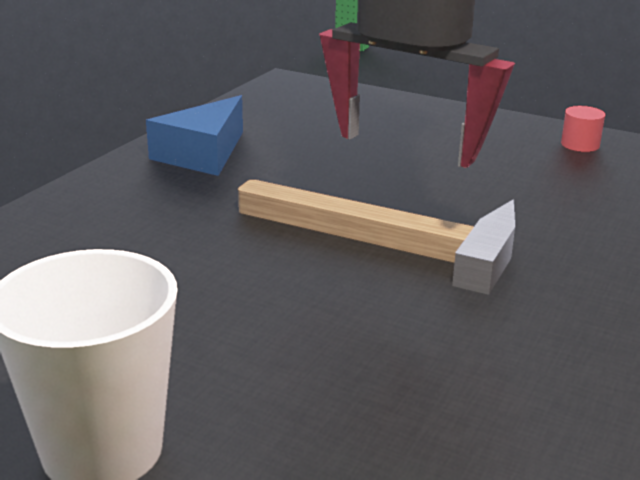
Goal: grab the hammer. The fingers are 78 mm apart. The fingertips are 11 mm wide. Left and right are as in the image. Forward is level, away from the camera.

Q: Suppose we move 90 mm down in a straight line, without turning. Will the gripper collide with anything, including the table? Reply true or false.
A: true
